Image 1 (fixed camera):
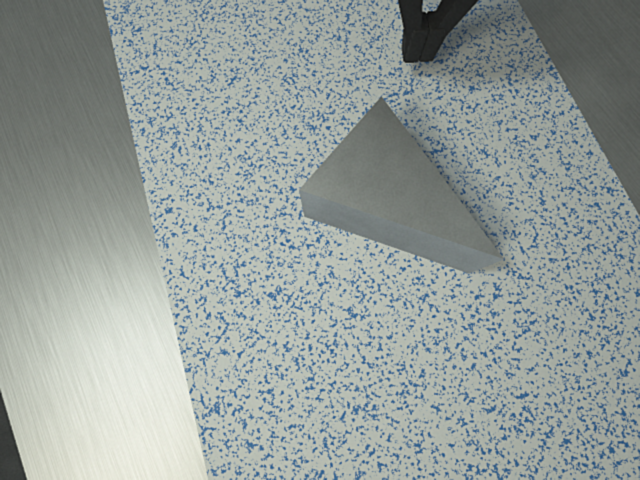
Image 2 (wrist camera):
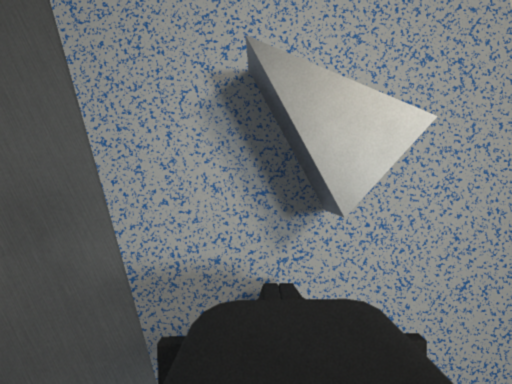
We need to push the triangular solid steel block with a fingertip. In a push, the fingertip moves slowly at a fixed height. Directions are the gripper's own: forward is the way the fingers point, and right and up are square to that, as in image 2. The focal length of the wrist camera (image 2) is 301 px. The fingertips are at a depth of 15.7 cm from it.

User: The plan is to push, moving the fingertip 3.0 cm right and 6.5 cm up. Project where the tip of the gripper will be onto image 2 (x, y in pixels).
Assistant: (335, 169)

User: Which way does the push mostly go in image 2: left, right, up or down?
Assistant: up

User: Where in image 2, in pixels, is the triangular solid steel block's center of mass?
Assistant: (331, 131)

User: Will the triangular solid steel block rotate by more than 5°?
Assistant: Yes.
